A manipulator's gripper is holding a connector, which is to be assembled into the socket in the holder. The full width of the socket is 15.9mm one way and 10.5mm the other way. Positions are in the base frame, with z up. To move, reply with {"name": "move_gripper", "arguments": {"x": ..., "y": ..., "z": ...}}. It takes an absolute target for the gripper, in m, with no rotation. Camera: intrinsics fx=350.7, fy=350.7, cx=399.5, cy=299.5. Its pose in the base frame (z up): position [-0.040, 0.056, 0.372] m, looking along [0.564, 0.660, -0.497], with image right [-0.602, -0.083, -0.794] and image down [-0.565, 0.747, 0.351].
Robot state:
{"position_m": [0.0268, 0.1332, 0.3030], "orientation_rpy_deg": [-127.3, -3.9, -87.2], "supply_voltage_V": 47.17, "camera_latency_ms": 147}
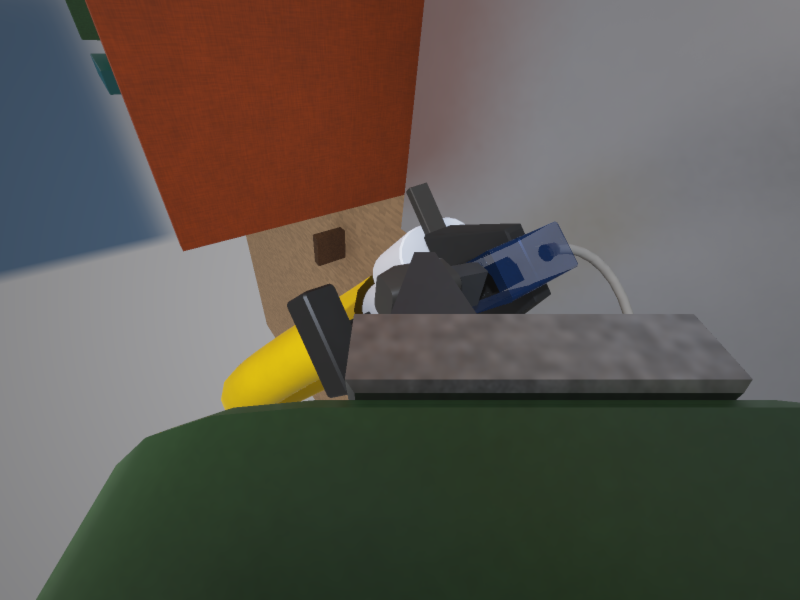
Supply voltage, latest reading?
47.17 V
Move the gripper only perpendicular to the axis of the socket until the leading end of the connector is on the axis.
{"name": "move_gripper", "arguments": {"x": 0.0252, "y": 0.1345, "z": 0.3030}}
